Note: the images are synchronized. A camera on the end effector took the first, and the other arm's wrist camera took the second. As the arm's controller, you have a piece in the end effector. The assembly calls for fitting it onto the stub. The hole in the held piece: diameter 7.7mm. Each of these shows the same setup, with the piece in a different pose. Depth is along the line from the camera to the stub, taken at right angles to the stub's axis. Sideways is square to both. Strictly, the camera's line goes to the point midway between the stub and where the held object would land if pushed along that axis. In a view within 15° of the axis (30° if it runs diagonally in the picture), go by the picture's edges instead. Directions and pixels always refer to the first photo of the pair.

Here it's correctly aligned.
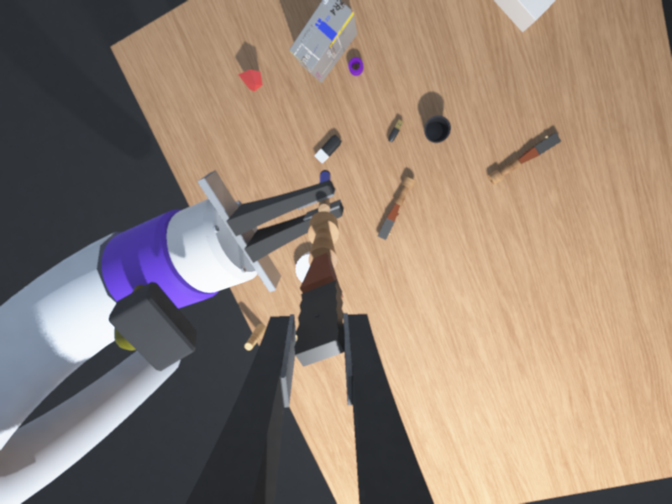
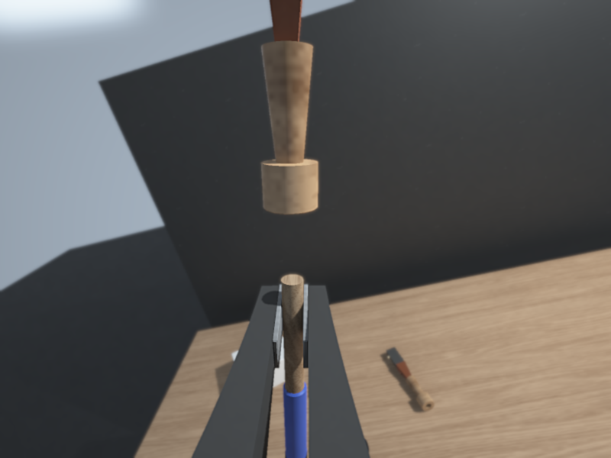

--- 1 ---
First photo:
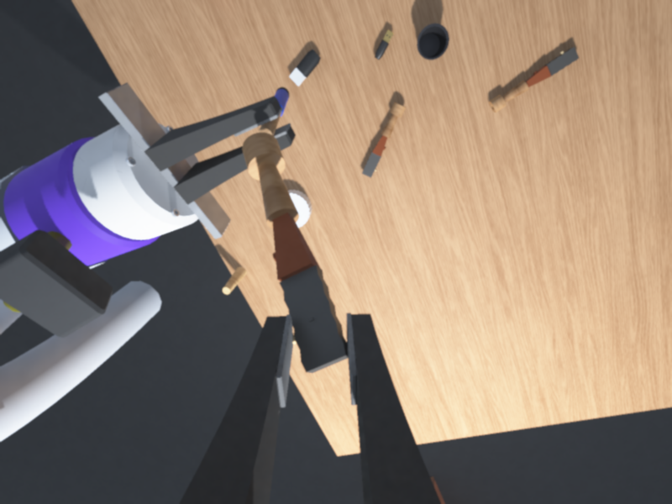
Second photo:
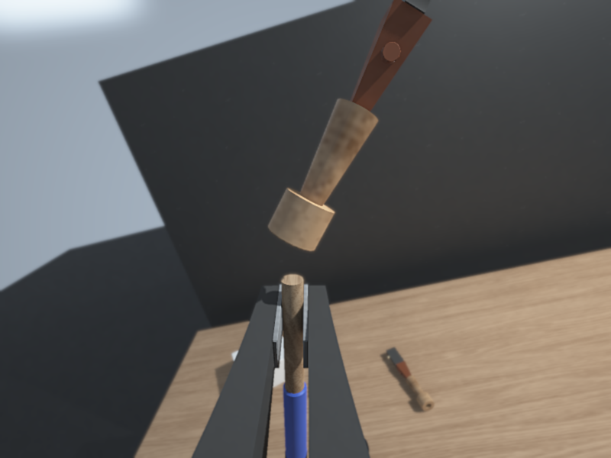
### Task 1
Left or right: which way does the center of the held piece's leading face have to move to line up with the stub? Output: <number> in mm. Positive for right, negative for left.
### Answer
0.0
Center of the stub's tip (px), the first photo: (265, 135)

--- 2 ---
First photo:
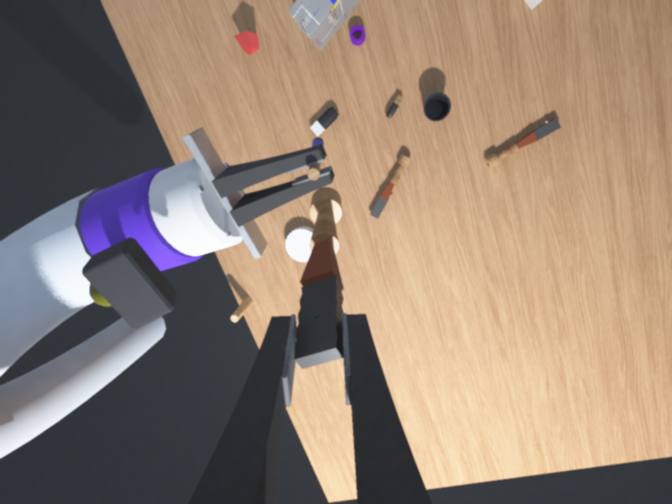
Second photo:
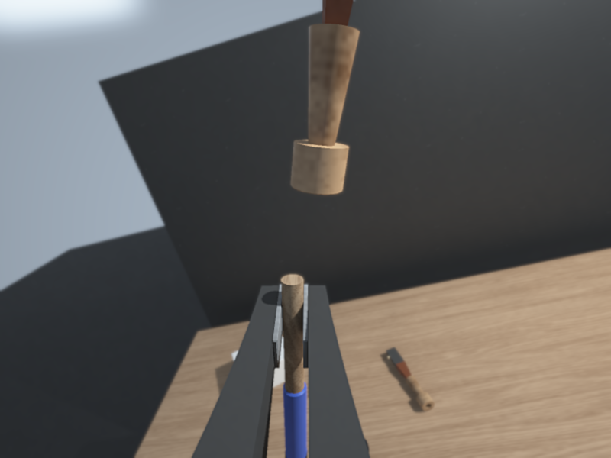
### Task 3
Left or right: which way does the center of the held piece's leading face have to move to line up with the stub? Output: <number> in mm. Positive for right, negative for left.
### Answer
-8.6
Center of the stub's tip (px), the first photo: (313, 174)

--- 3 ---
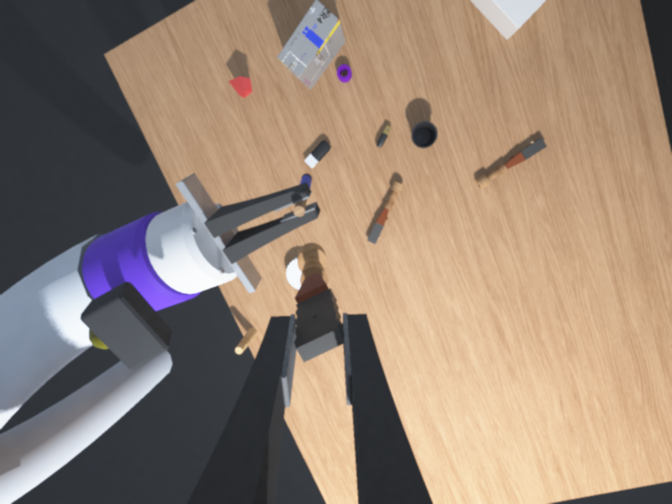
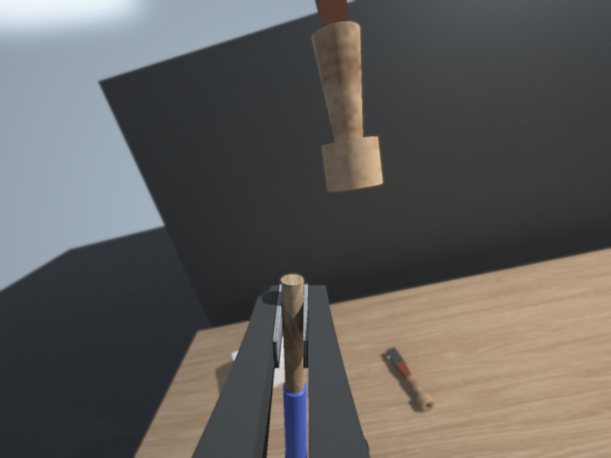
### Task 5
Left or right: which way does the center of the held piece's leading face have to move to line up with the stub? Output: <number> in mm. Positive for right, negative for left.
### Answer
-11.9
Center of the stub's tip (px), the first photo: (299, 211)

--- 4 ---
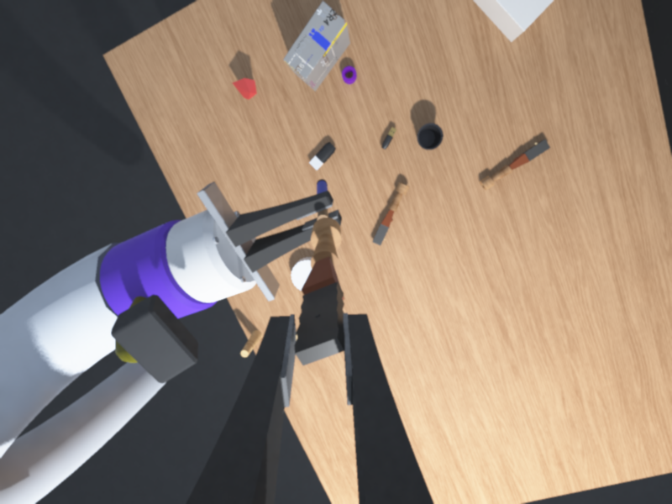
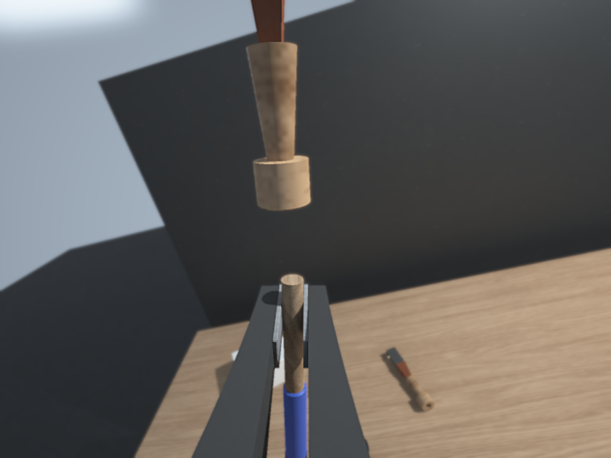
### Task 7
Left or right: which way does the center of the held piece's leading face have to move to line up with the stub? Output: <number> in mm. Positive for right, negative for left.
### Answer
-2.0
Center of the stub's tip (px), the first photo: (322, 220)
